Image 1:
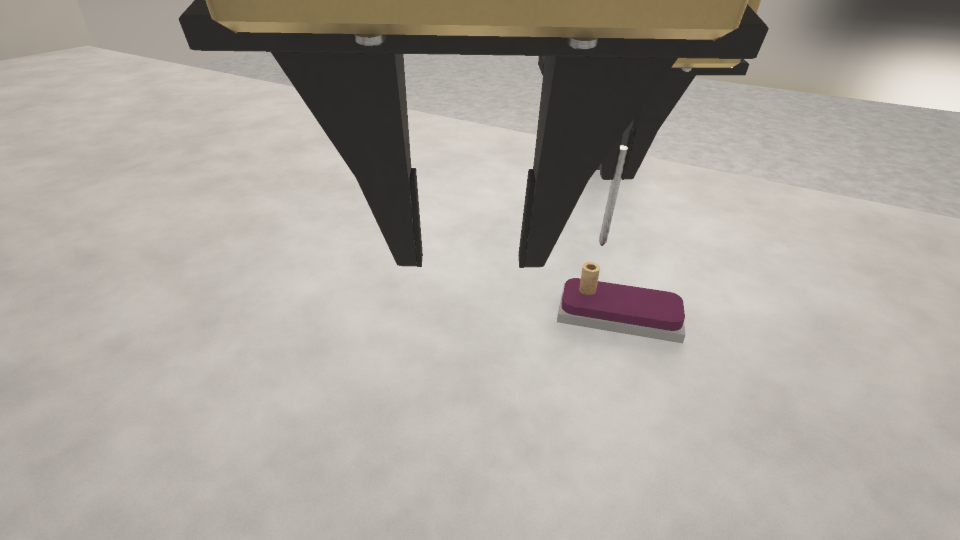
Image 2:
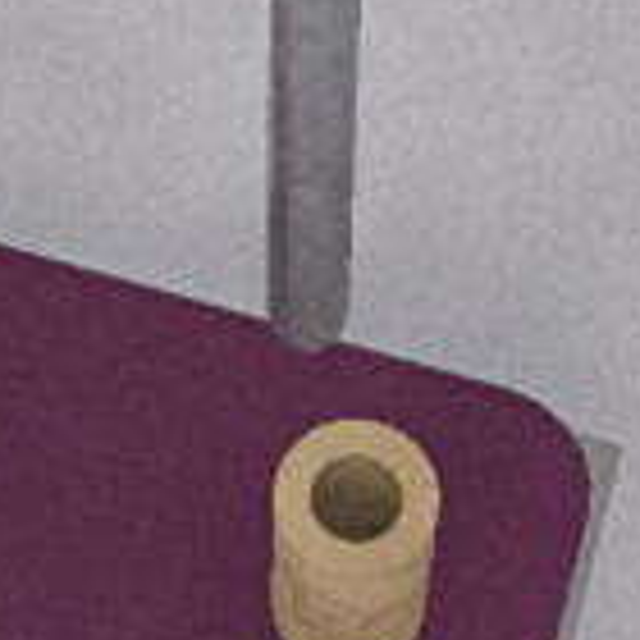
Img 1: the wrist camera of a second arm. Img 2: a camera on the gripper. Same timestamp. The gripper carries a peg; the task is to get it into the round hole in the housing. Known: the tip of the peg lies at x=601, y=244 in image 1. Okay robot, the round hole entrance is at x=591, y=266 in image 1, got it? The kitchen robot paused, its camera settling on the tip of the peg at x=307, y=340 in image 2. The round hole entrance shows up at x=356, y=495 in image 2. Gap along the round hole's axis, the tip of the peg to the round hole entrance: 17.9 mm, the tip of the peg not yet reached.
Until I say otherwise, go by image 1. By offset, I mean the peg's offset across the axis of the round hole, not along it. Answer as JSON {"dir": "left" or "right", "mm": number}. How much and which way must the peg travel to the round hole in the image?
{"dir": "left", "mm": 4}
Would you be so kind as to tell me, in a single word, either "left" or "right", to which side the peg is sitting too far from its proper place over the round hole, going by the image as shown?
right
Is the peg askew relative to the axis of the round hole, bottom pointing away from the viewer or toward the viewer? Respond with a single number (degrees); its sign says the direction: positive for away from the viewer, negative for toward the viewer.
6
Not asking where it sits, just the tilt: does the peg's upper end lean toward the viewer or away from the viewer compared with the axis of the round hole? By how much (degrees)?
Toward, 6°
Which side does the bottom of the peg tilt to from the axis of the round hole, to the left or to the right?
Left
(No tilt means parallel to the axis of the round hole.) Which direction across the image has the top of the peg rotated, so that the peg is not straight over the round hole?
Right
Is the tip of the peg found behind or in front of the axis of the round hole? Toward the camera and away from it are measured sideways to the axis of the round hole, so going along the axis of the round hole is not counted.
In front
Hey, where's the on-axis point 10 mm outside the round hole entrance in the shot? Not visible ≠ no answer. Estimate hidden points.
x=593, y=253
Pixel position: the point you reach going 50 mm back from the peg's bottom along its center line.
x=617, y=173
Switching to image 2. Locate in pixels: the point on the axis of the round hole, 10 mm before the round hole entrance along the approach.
x=361, y=432
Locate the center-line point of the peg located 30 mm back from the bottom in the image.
x=314, y=38
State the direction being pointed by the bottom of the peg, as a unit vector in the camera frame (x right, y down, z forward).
[-0.02, 0.67, 0.74]
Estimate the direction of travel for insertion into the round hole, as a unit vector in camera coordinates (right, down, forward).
[-0.02, 0.59, 0.81]
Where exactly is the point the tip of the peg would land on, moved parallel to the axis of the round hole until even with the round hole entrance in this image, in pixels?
x=303, y=460
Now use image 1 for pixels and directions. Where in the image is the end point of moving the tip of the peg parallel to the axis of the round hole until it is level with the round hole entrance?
x=597, y=269
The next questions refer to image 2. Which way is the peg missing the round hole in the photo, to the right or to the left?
It's missing it to the left.
